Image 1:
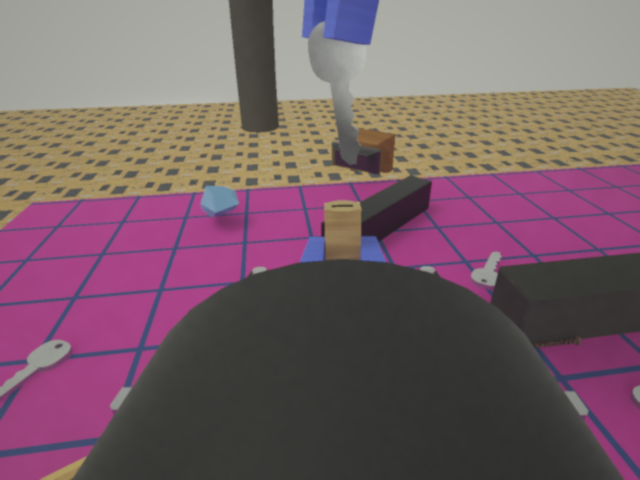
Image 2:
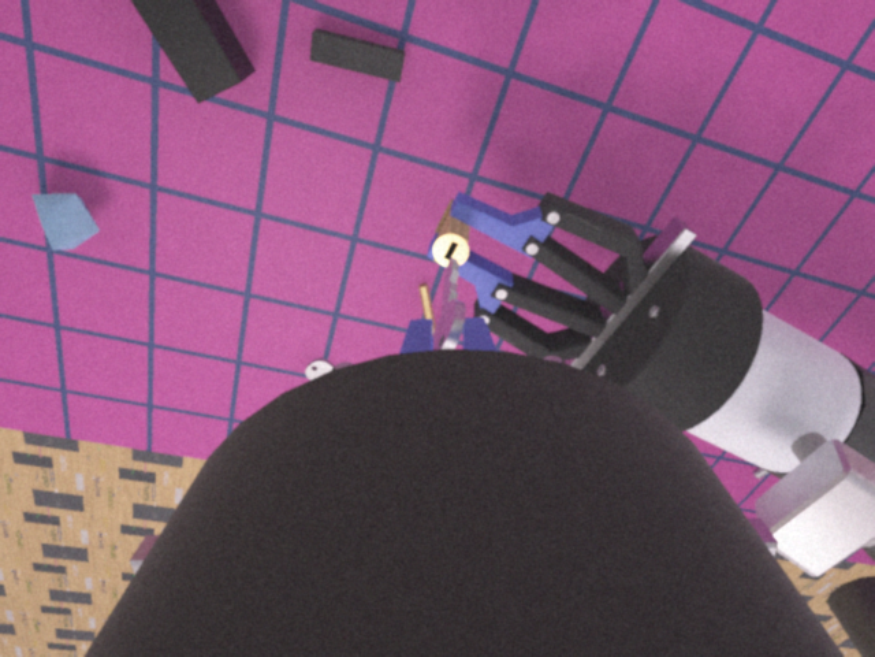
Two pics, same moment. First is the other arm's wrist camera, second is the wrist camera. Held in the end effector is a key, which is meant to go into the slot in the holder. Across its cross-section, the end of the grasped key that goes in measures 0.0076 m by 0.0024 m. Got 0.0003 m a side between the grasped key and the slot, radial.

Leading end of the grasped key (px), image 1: (352, 163)
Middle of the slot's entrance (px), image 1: (342, 205)
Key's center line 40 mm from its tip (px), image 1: (335, 41)
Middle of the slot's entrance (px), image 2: (450, 251)
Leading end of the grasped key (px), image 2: (452, 260)
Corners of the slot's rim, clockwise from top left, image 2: (452, 240), (459, 243), (449, 261), (443, 258)
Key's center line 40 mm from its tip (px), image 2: (447, 336)
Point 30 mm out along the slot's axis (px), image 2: (446, 287)
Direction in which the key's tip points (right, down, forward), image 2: [0.05, -0.67, 0.74]
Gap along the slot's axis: 16.1 mm
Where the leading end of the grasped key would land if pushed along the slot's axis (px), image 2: (455, 242)
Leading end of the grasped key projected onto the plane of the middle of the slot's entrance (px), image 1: (352, 205)
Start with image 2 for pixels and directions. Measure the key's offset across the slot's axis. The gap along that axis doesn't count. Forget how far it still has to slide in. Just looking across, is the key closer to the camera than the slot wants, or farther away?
closer
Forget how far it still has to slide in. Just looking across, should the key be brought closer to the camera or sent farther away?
farther away
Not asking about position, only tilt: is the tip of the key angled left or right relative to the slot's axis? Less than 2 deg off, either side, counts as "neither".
neither
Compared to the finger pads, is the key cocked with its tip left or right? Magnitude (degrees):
Right, 4 deg
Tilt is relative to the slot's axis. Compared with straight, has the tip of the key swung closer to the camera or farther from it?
closer
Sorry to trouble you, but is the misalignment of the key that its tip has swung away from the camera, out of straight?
No
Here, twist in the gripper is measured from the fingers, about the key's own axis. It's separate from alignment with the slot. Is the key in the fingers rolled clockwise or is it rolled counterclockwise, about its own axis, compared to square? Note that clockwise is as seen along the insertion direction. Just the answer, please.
Clockwise
